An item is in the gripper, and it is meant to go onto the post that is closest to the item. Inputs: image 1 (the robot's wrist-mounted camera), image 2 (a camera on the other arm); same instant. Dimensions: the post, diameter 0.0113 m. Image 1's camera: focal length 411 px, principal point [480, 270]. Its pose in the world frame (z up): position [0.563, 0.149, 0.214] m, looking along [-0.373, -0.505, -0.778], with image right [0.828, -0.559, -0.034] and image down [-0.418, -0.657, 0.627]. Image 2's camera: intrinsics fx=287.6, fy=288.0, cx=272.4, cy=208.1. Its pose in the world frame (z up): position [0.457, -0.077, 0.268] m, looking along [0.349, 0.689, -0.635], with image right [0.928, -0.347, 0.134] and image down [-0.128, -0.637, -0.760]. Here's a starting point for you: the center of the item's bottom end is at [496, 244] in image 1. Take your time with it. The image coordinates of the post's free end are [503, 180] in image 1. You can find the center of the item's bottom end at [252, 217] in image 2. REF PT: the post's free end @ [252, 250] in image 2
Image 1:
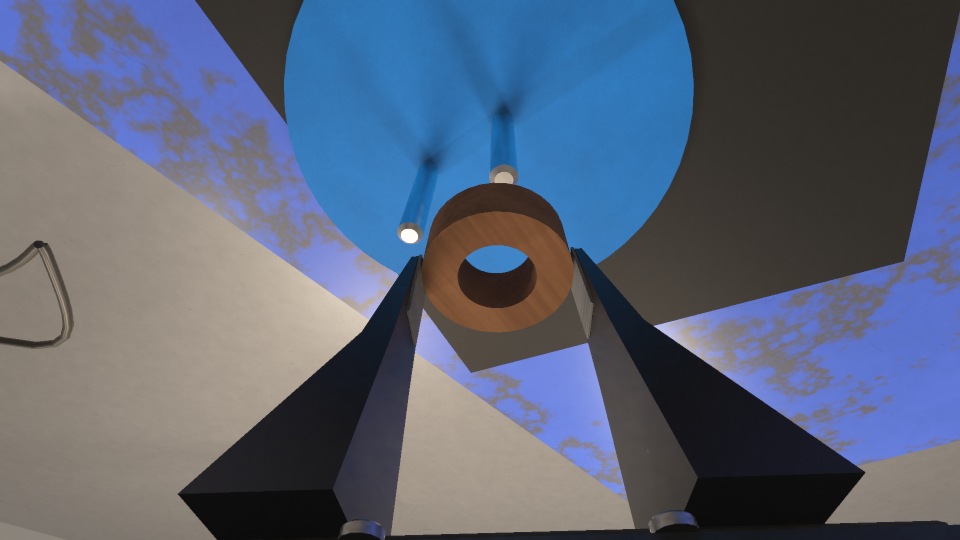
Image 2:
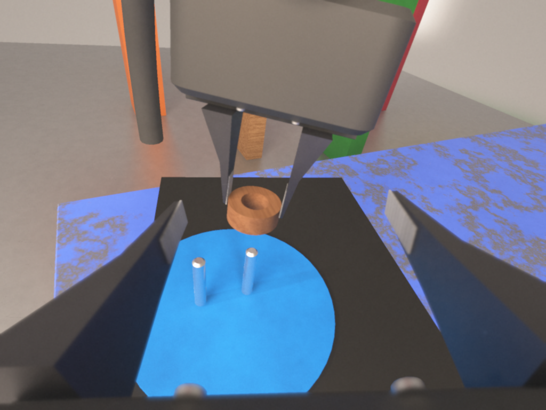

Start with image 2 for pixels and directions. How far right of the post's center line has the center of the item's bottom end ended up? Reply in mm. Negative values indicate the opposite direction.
-3
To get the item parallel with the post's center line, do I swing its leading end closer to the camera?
no
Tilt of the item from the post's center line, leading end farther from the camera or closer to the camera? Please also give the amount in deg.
2° closer
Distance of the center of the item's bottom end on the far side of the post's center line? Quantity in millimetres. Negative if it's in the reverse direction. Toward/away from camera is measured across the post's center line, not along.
-1
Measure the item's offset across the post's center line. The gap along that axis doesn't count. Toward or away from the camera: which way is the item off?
Toward the camera
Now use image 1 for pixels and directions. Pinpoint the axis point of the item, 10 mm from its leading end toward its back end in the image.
[496, 263]
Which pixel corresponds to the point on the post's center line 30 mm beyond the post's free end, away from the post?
[504, 222]
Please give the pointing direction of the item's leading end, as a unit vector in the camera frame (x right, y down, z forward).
[0.02, -0.60, 0.80]
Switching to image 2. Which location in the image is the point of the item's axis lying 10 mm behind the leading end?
[254, 208]
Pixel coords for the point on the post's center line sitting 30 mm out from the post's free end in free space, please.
[255, 227]
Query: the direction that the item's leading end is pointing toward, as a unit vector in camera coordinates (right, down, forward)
[-0.16, 0.78, 0.61]
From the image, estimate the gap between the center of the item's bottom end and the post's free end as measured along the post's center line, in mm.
41
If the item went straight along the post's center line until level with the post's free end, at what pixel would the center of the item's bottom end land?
[248, 251]
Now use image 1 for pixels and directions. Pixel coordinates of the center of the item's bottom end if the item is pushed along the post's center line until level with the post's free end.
[496, 184]
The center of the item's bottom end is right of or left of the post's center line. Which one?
left
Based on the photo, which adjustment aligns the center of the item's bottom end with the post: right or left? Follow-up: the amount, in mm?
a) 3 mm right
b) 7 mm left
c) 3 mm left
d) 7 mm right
a
